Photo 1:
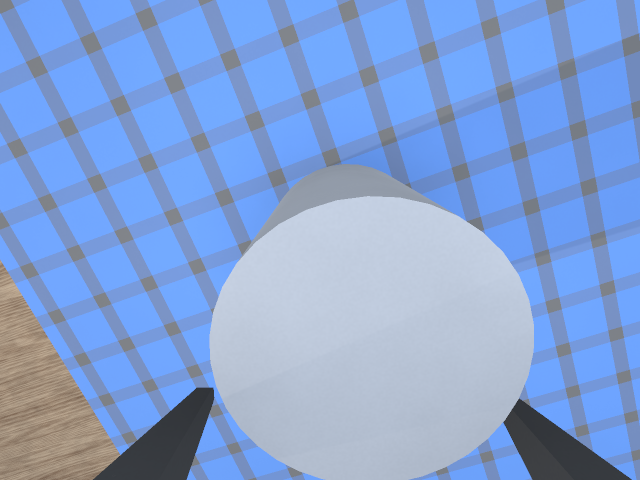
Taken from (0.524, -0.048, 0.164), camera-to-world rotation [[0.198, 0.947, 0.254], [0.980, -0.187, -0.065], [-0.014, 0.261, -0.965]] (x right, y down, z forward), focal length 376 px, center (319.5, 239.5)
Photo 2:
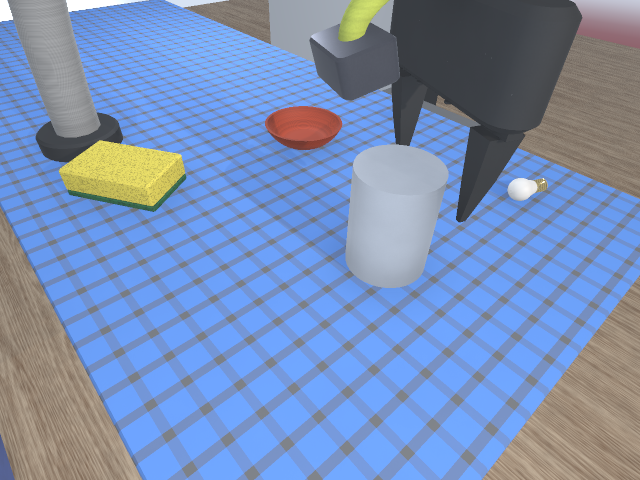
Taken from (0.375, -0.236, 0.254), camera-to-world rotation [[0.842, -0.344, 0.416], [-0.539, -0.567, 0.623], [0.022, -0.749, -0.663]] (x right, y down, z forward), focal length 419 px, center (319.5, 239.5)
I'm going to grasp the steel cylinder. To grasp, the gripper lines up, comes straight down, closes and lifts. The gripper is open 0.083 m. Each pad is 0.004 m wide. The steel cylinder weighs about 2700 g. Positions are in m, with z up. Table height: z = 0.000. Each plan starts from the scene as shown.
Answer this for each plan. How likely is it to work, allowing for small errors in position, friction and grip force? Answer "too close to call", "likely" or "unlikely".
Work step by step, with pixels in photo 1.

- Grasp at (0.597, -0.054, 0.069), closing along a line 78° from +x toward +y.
Open fingertips: (213, 392) and (495, 399)
Their height above the table: 0.069 m
Way in: clear.
The fingers overlap it by 0.024 m from their tips.
They meet a corner or a slope.
That's too steep for friction to hold.
Answer: unlikely

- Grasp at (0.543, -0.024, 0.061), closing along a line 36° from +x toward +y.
Open fingertips: (311, 79) and (521, 287)
Their height above the table: 0.061 m
Way in: clear.
The fingers overlap it by 0.031 m from their tips.
They meet a corner or a slope.
That's too steep for friction to hold.
Answer: unlikely
